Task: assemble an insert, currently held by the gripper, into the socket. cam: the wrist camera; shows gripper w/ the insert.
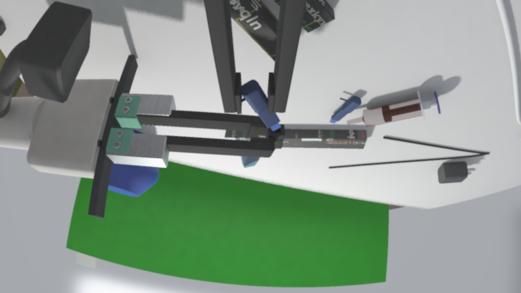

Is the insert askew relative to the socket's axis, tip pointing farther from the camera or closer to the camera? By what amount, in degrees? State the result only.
Farther, 5°
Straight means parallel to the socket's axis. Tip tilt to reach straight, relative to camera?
5° toward the camera.
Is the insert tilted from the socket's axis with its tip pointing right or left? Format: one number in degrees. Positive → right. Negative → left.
21
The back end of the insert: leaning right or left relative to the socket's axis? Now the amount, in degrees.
Left, 21°
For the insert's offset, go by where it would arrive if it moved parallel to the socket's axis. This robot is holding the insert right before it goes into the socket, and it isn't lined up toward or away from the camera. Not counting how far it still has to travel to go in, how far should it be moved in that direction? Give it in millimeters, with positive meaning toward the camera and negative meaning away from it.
-3 mm
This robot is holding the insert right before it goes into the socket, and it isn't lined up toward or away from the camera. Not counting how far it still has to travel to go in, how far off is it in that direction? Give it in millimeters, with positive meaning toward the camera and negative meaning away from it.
+3 mm
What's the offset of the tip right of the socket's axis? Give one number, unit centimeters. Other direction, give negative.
-0.1
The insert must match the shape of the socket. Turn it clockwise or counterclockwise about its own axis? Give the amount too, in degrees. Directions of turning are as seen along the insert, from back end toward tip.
Unclear from this view: probably between 33° clockwise and 2° clockwise. A closer look or another angle would help.
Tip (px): [276, 127]
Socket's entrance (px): [276, 129]
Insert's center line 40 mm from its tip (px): [252, 92]
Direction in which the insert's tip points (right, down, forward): [0.34, 0.36, 0.87]
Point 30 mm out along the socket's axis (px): [280, 105]
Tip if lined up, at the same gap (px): [277, 122]
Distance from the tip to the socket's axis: 0.4 cm
